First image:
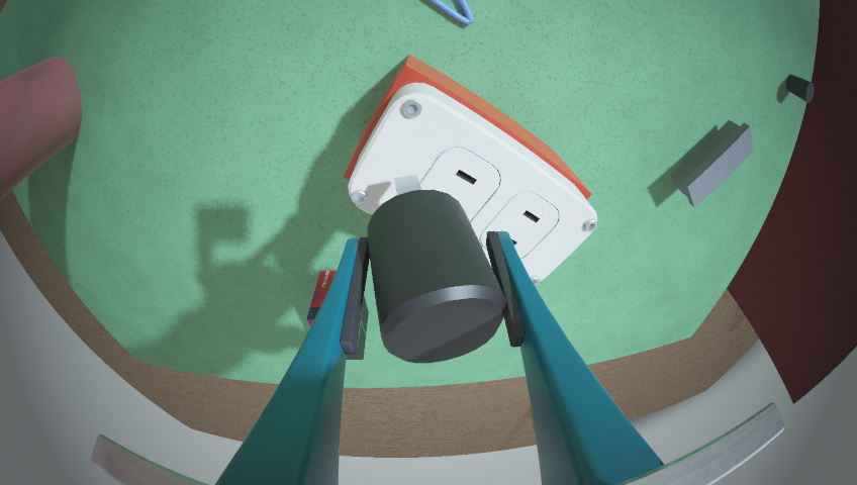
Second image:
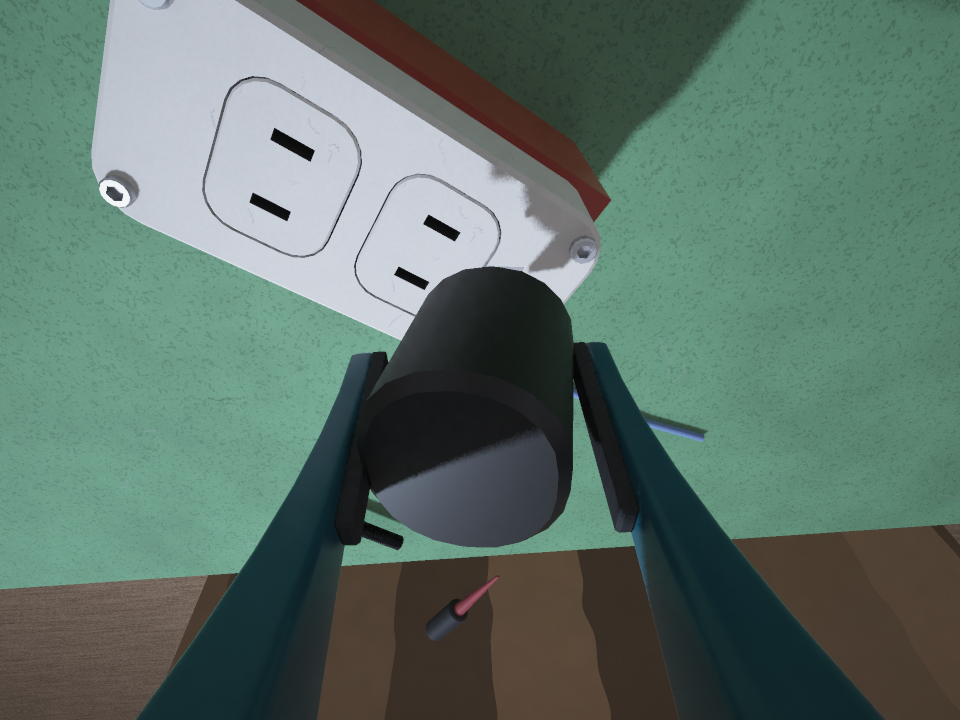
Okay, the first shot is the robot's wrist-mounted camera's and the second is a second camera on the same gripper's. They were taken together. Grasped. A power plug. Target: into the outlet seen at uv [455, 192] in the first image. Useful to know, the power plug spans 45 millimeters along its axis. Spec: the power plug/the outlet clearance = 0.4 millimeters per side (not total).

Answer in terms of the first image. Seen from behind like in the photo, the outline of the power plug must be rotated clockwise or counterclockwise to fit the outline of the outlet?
clockwise

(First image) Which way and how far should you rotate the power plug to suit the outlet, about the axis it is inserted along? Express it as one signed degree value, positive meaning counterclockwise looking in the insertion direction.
-34°

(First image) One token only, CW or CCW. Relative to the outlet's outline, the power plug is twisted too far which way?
CCW

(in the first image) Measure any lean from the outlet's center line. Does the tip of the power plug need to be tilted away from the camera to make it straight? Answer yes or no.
yes

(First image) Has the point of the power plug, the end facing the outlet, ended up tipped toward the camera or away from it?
Toward the camera

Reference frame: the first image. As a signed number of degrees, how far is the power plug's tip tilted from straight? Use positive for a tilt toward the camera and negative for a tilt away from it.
+7°

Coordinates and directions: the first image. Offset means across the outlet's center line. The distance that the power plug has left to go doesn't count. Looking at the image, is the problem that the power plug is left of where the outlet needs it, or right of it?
It's left of it.

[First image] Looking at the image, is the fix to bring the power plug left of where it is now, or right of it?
The fix is to bring it right.

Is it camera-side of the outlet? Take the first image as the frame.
Yes.

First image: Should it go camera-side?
No.

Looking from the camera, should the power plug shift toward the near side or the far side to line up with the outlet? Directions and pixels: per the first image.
Far side

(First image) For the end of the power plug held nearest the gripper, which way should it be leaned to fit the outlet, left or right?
left

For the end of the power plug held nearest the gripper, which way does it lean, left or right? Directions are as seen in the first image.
right
